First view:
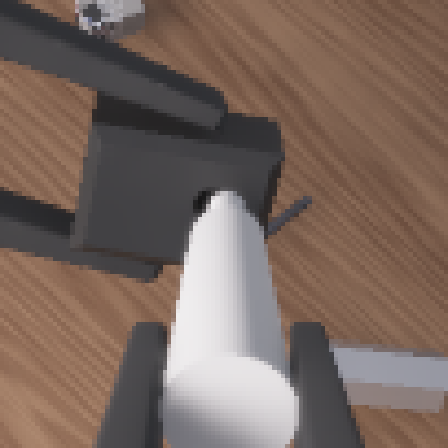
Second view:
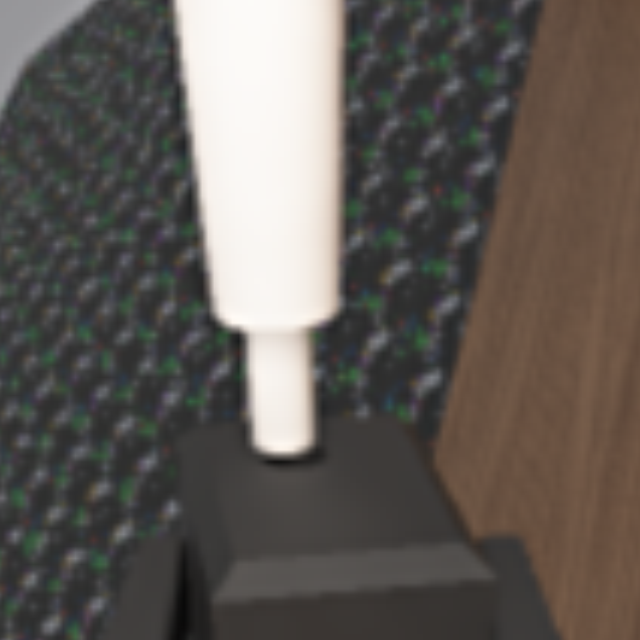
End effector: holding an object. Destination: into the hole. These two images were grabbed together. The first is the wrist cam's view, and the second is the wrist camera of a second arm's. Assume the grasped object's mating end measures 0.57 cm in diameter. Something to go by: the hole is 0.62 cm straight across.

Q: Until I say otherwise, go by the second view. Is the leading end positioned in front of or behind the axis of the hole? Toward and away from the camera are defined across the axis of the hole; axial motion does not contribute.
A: behind

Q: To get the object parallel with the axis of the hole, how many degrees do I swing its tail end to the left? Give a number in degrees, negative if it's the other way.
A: -2

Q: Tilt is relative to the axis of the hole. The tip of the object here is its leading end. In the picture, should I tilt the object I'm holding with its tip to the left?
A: Yes

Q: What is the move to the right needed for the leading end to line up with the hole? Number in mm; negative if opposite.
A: 0.8

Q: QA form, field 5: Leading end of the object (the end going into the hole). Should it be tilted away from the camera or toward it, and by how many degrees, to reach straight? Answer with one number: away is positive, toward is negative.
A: -3°

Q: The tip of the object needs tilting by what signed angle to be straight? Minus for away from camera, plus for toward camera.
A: +3°
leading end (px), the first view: (226, 206)
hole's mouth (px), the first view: (212, 205)
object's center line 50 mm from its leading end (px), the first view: (227, 352)
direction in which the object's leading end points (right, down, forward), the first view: [-0.01, -0.47, 0.88]
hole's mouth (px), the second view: (293, 454)
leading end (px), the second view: (284, 439)
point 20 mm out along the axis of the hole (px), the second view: (291, 244)
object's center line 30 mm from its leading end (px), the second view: (266, 125)
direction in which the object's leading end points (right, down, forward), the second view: [0.04, 0.85, 0.53]
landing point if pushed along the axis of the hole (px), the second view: (284, 444)
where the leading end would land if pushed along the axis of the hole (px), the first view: (226, 205)
